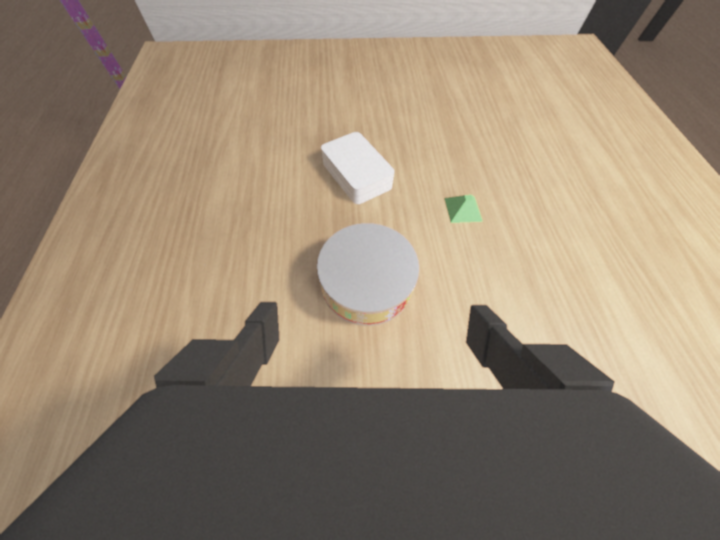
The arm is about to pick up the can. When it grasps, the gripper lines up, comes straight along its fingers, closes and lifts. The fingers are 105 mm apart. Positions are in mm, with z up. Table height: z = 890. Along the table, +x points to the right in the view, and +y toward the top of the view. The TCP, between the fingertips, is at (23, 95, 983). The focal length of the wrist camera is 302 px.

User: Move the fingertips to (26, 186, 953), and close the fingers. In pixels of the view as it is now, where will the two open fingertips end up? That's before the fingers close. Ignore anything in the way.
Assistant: (306, 223) and (438, 225)

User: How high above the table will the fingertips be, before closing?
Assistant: 63 mm

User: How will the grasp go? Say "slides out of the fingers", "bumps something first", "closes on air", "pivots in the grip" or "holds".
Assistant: closes on air

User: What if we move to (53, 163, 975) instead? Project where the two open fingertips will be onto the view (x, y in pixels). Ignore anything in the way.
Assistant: (338, 230) and (490, 233)
